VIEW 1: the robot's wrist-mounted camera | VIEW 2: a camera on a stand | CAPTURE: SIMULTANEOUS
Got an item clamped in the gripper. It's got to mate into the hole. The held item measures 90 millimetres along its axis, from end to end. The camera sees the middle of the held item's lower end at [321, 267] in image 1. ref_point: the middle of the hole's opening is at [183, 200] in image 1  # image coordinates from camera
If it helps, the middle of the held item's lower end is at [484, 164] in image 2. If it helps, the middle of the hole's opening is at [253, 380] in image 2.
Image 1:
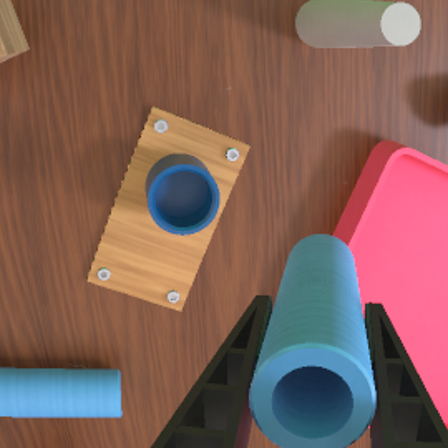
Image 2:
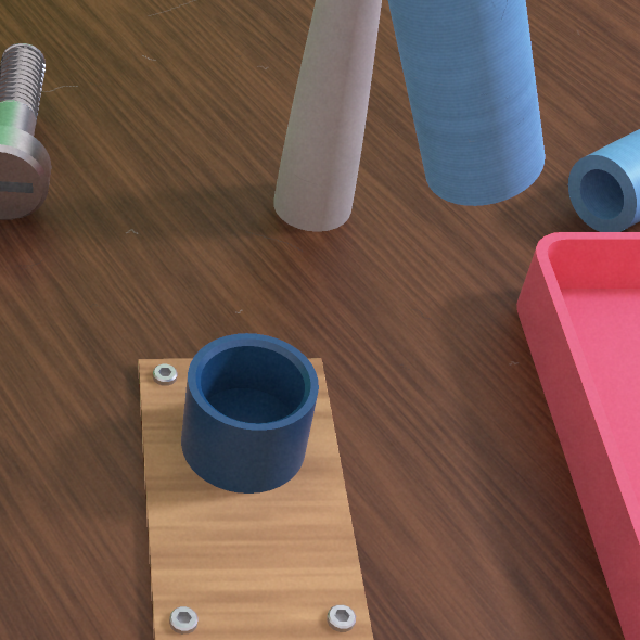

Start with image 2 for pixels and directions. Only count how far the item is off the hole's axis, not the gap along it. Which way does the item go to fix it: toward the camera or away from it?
Toward the camera, 16.1 mm.

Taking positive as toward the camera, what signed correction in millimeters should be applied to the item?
+16.1 mm

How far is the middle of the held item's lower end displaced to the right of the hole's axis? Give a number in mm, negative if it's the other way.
32.4

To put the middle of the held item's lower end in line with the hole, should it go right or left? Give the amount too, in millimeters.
Left, 32.4 mm

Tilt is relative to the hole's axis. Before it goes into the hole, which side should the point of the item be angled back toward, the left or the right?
It should be angled back toward the left.

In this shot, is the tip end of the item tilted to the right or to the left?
It's tilted to the right.

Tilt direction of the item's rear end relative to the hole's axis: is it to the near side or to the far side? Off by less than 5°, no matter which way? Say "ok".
Near side

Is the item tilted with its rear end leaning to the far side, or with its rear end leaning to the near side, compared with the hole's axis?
Near side

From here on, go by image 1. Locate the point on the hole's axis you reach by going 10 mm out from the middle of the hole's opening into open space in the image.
[186, 208]

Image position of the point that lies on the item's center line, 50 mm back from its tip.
[317, 322]

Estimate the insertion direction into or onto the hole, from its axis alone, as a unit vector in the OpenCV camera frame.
[-0.33, -0.29, 0.90]

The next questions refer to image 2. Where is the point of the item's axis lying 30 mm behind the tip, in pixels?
[460, 23]

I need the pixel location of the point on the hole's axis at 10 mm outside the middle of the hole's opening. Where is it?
[258, 344]

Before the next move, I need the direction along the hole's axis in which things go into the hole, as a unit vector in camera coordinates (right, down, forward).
[-0.03, 0.67, 0.74]

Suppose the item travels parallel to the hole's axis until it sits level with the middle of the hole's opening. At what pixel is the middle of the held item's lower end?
[427, 358]

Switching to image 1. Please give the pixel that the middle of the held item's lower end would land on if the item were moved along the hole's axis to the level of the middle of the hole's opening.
[280, 219]

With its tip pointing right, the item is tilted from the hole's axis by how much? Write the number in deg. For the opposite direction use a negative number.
18

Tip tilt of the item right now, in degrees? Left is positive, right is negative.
-18°

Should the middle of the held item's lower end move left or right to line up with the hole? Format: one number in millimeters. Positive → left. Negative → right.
34.6

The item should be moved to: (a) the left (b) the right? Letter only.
a
